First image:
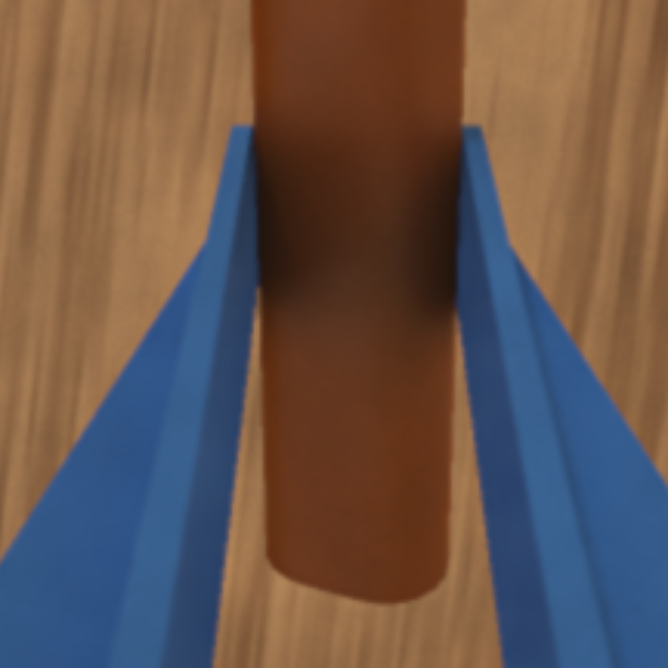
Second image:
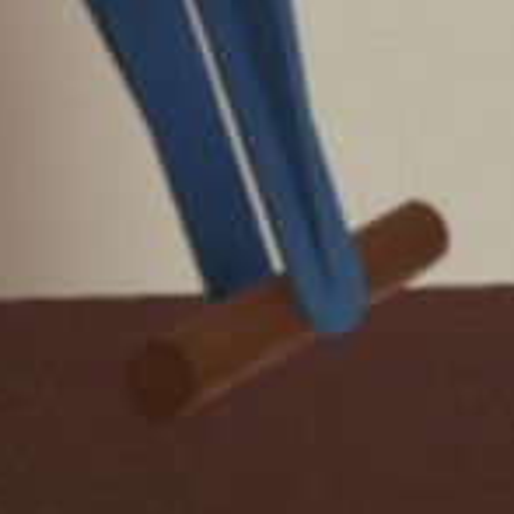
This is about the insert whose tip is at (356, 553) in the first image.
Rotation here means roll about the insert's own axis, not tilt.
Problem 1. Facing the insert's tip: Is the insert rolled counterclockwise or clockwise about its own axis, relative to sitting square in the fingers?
counterclockwise

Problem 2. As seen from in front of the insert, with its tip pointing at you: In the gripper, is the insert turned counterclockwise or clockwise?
counterclockwise
